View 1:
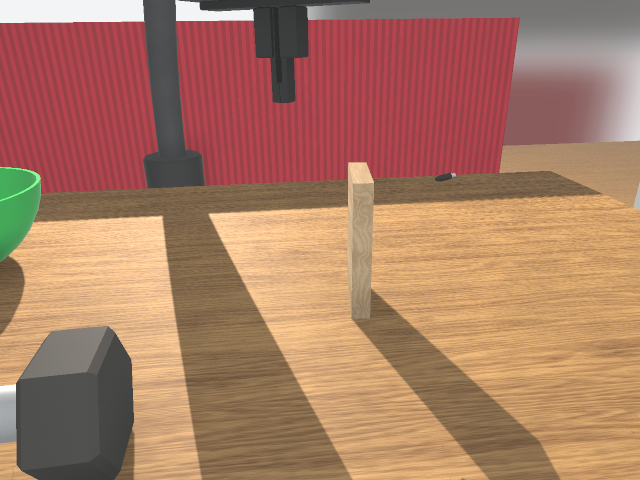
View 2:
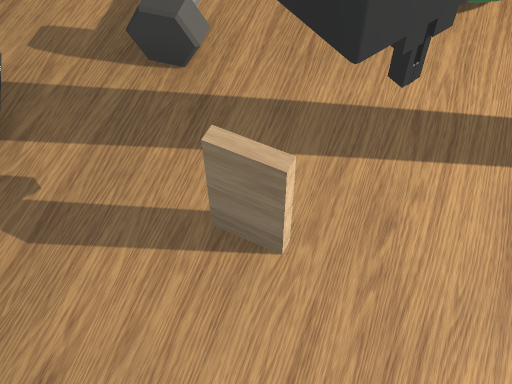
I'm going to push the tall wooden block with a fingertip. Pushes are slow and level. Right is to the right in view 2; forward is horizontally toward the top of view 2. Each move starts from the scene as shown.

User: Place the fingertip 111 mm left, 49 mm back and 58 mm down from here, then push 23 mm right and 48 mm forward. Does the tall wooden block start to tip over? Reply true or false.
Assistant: true

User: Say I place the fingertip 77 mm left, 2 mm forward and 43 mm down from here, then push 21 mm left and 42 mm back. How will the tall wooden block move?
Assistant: It starts to tip over.

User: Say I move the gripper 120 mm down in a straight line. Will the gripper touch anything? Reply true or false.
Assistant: true

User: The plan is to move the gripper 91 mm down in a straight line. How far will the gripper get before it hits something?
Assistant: All the way

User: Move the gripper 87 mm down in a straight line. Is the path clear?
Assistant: Yes
